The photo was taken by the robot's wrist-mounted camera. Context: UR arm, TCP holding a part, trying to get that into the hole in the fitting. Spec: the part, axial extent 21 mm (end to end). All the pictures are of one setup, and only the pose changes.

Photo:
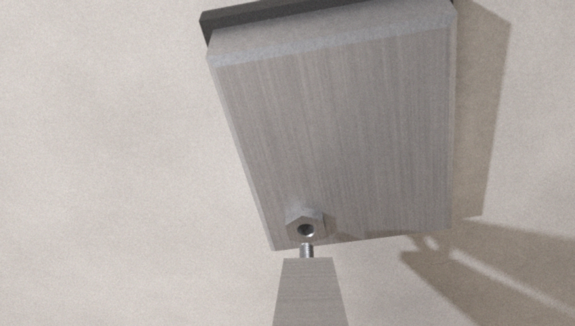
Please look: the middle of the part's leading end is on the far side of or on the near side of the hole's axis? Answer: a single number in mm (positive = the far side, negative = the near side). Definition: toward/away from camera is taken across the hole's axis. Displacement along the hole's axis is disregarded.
0.0
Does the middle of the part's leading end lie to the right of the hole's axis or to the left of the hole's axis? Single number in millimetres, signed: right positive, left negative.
0.0
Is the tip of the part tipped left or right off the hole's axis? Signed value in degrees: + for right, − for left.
0.0
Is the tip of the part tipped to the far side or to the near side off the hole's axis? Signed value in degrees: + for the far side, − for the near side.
0.0
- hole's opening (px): (305, 230)
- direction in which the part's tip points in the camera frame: [0.00, -0.64, 0.77]
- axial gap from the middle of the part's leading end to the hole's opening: 6.0 mm

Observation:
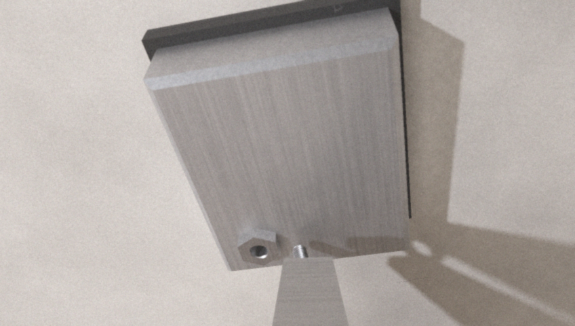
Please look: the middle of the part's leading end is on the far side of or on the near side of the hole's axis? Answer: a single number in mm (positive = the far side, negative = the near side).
-1.9
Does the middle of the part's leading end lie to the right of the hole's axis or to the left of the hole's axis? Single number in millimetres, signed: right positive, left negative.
11.0
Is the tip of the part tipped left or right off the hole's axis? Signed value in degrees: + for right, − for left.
-9.3
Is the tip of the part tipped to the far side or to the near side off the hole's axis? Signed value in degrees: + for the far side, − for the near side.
3.5
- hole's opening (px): (258, 251)
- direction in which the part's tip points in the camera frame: [-0.16, -0.58, 0.79]
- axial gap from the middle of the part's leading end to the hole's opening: 0.5 mm

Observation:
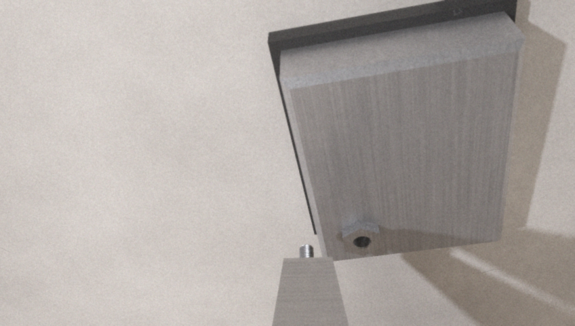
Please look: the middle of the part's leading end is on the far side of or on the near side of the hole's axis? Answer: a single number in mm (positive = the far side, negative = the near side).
-7.1
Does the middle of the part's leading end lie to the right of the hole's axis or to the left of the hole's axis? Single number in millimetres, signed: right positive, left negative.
-15.6
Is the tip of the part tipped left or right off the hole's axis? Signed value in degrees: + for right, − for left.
-0.2
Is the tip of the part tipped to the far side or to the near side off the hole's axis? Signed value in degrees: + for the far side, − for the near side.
2.6
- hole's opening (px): (362, 242)
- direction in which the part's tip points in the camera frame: [0.00, -0.60, 0.80]
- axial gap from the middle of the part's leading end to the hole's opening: 6.6 mm

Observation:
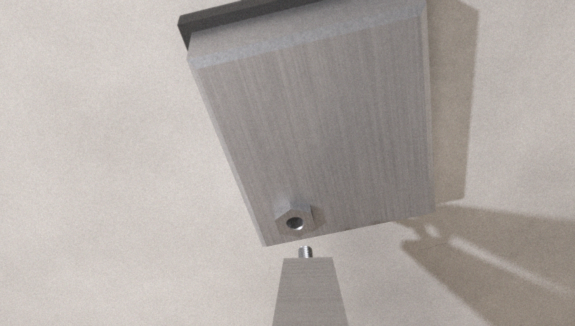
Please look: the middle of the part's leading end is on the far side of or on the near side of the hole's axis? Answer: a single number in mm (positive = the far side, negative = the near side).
0.6
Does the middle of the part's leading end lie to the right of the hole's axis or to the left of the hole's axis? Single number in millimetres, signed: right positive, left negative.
2.0
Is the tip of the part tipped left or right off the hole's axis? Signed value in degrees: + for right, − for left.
2.0
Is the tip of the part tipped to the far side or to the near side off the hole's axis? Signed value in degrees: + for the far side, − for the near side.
4.6
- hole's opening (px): (295, 223)
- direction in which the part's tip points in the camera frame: [-0.03, -0.57, 0.82]
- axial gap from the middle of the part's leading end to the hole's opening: 9.6 mm

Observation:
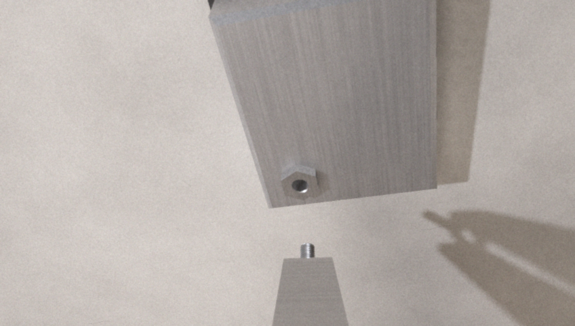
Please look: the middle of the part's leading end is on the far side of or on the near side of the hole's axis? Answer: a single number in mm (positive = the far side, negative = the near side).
2.3
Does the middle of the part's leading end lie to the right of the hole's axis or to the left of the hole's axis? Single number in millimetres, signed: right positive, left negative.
2.3
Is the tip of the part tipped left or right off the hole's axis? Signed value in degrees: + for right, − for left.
0.0
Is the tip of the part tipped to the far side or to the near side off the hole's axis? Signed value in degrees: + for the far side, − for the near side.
0.0
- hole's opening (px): (300, 186)
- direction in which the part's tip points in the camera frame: [0.02, -0.63, 0.77]
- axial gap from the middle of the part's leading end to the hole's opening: 21.7 mm

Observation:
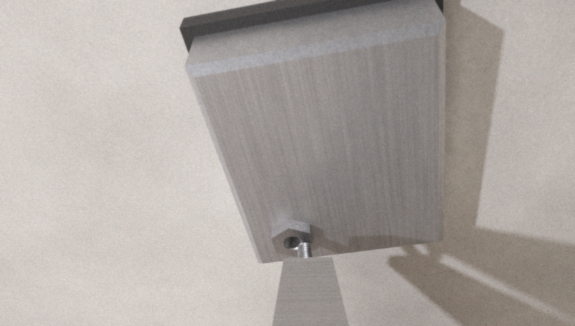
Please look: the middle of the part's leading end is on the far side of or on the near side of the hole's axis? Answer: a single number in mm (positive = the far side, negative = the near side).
0.4
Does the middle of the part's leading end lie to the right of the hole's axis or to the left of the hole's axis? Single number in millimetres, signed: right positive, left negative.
3.2
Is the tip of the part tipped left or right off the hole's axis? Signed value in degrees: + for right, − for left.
-2.5
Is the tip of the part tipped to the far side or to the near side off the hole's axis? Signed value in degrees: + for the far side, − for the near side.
-0.5
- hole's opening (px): (292, 243)
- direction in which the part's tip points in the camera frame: [-0.04, -0.64, 0.77]
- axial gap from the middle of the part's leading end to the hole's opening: 1.0 mm
